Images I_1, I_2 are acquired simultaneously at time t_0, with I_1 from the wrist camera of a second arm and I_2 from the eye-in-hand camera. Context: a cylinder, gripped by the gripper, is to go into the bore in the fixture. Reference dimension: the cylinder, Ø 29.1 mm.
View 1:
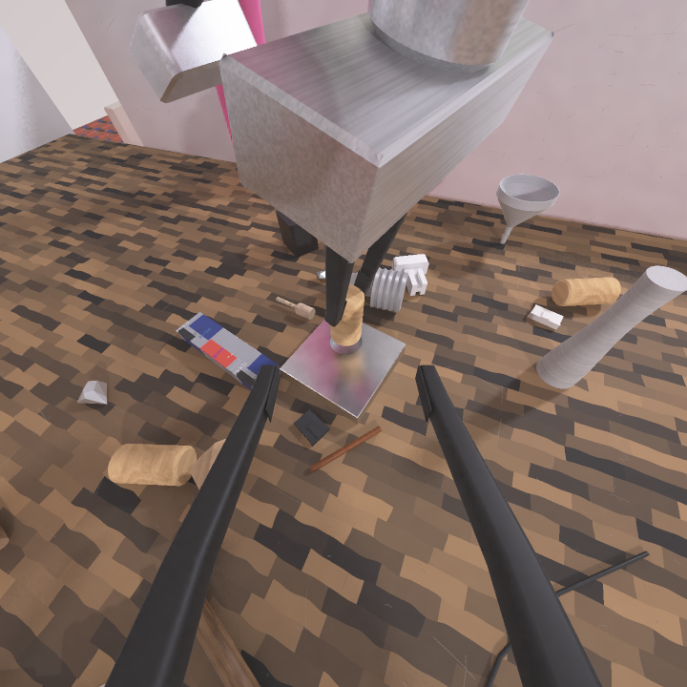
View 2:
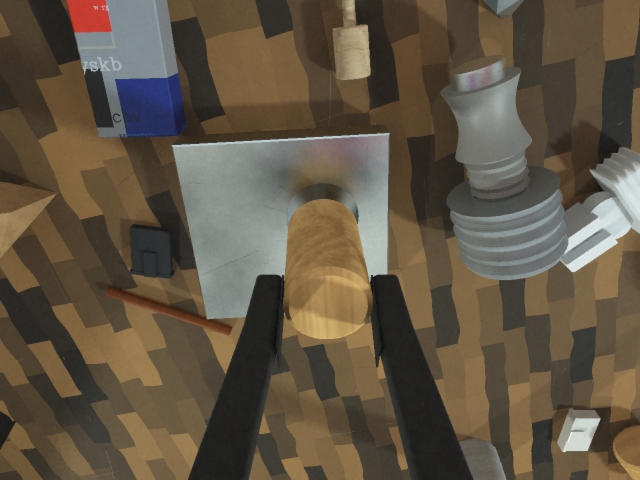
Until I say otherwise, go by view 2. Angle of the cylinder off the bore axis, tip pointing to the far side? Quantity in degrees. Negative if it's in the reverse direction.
-3
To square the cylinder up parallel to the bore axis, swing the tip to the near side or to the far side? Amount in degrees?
Far side, 3 degrees
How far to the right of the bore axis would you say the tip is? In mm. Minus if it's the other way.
-0.1
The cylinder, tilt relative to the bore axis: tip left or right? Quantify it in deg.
Left, 1 degree
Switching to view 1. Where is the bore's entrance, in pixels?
[346, 341]
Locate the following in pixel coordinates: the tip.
[345, 334]
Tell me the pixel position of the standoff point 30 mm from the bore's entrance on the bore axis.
[345, 322]
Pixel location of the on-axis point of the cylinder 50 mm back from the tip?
[346, 298]
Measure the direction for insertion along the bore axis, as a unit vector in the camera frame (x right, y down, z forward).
[0.04, 0.57, 0.82]
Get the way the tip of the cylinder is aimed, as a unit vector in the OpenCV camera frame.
[-0.01, 0.56, 0.83]
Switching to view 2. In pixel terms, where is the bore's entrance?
[322, 217]
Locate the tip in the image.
[322, 228]
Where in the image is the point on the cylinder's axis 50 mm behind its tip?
[327, 300]
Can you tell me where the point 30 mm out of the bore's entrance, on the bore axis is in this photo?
[323, 249]
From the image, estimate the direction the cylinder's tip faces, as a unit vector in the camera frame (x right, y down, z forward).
[-0.03, -0.49, 0.87]
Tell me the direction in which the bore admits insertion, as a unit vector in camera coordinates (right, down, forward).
[-0.01, -0.45, 0.89]
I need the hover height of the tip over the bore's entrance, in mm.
11.1 mm
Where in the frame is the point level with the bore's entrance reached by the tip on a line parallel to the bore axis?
[322, 218]
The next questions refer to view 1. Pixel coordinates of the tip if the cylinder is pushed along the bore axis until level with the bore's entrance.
[346, 341]
